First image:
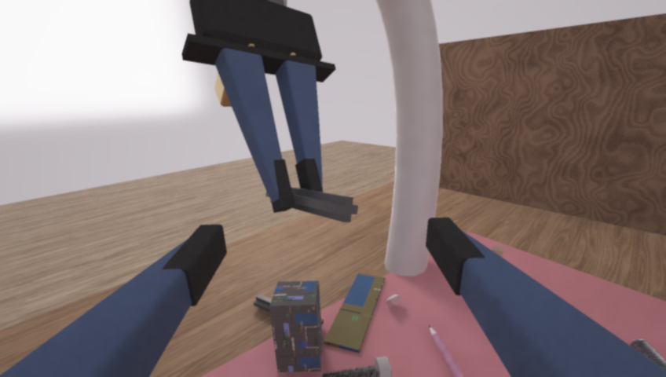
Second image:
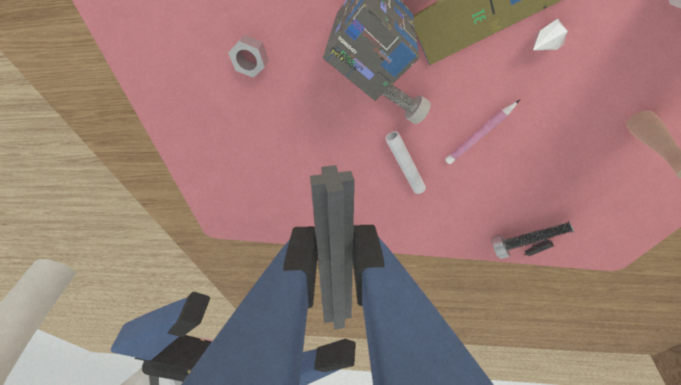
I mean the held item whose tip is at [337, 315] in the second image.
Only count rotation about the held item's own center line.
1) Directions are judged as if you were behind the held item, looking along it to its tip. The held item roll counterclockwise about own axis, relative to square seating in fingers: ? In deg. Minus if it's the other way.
9

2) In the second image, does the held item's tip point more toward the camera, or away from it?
away

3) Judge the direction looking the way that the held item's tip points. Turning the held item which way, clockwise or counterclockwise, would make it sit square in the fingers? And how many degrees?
9° clockwise

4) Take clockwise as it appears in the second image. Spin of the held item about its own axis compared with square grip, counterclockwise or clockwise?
counterclockwise

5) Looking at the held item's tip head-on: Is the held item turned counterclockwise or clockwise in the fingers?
clockwise
